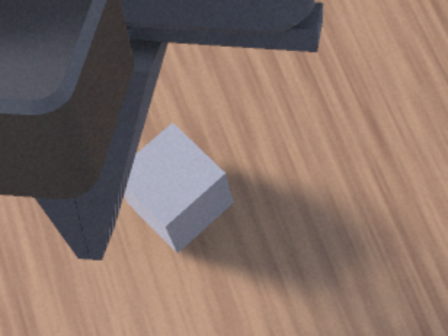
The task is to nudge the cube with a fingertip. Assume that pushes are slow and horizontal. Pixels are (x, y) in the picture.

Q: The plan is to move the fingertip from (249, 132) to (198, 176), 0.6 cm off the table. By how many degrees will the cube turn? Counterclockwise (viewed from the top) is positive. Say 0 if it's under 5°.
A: 0
